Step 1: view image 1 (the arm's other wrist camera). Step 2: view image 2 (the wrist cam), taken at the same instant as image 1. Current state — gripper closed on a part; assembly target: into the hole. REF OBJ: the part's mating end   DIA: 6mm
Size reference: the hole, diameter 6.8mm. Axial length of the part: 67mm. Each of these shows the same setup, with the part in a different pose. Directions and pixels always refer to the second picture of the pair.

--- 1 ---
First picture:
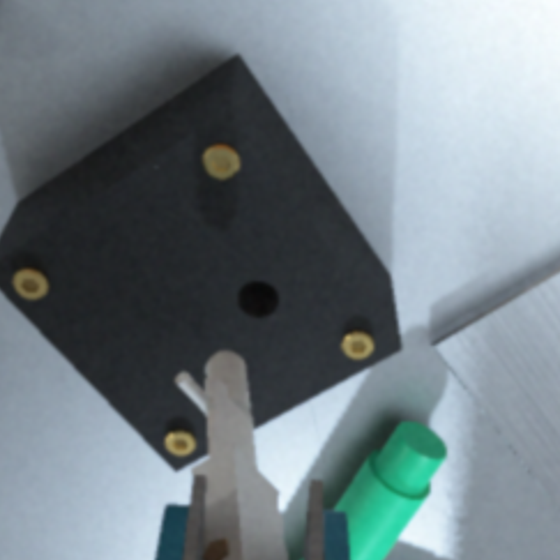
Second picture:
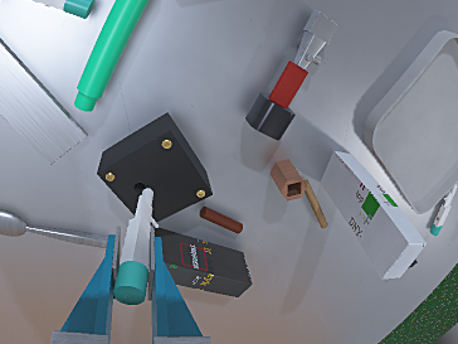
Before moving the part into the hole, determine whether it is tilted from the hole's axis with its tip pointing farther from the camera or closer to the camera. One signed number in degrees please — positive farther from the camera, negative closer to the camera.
2

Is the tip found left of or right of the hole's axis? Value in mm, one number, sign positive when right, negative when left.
4.7

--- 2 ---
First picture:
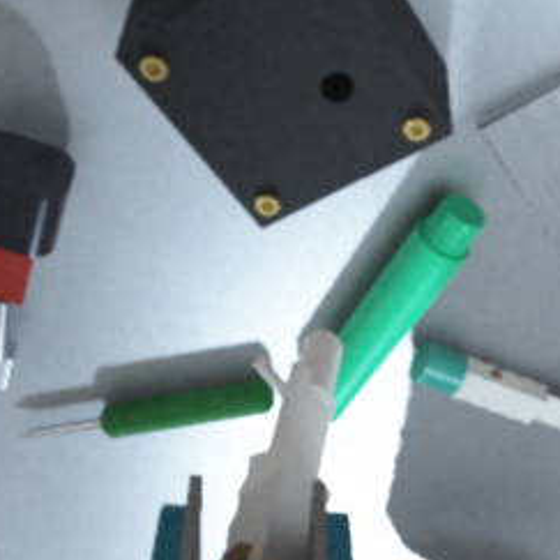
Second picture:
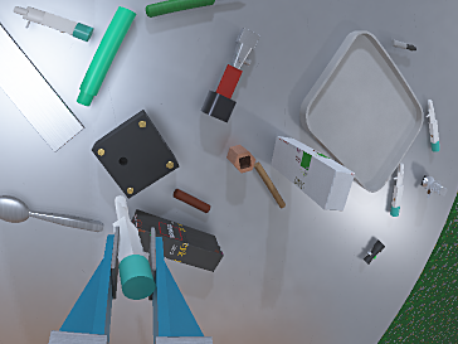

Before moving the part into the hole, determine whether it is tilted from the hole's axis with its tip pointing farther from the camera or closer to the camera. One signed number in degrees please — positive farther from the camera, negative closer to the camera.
-3

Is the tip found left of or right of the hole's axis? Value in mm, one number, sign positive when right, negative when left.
0.3

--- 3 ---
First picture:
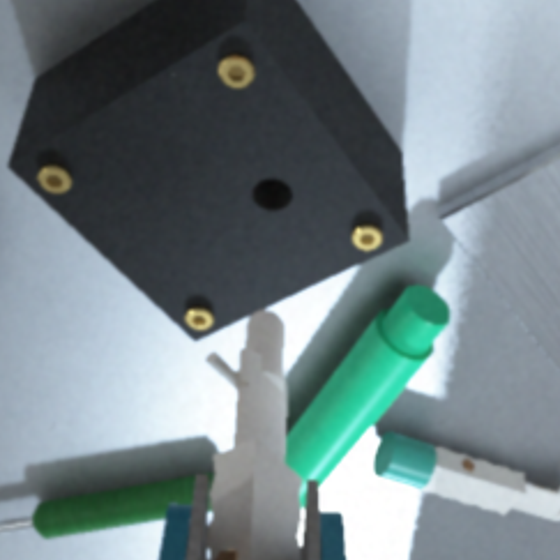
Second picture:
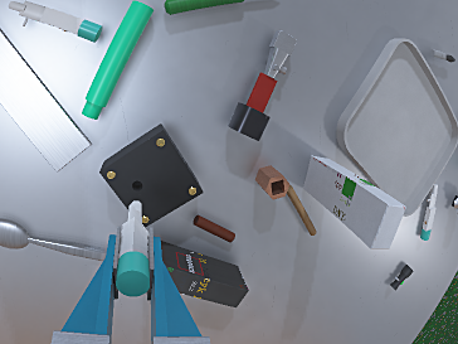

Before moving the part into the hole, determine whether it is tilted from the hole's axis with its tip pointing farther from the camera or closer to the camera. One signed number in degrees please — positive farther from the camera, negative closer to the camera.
0

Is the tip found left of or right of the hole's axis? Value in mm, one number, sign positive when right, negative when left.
0.0

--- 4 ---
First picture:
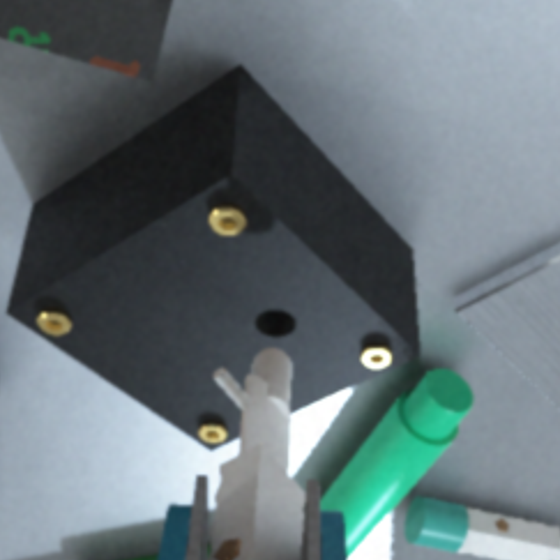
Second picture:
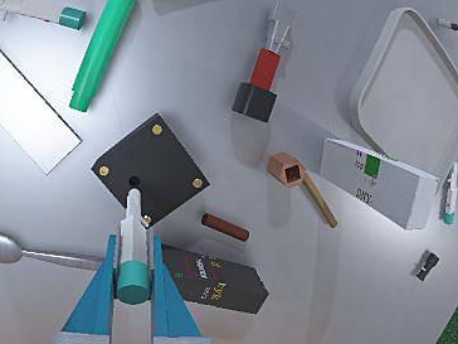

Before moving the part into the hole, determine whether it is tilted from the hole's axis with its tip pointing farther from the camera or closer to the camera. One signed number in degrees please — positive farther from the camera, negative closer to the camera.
-14

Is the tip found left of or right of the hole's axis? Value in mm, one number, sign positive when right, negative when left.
0.4

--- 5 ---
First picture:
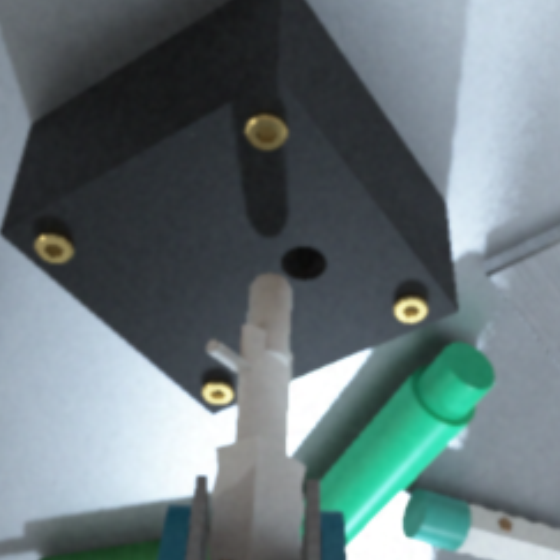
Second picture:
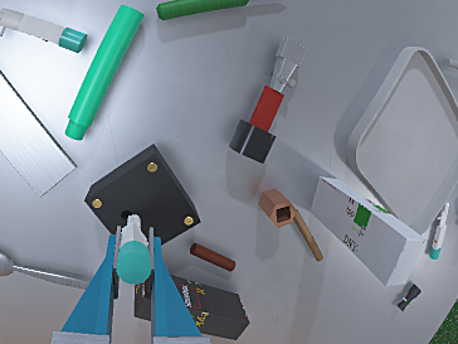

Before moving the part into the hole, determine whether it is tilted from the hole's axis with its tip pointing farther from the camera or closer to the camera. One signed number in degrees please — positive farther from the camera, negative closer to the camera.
11

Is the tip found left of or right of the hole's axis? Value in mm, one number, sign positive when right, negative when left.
4.6

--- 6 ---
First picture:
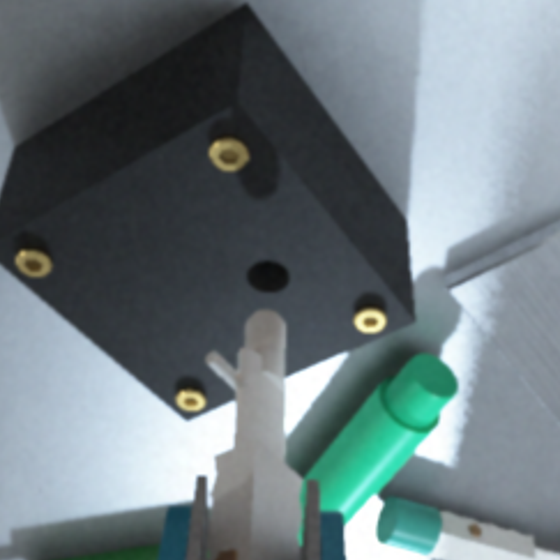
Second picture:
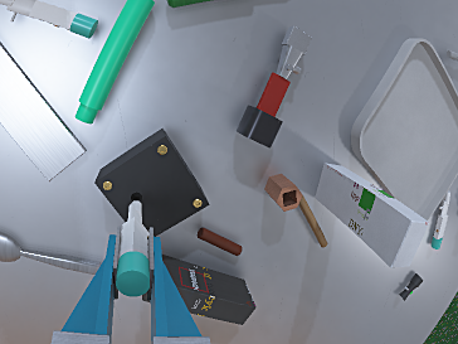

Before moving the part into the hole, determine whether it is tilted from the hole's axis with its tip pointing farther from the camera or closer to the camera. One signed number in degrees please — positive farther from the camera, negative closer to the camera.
0

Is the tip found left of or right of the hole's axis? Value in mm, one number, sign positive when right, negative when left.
0.0
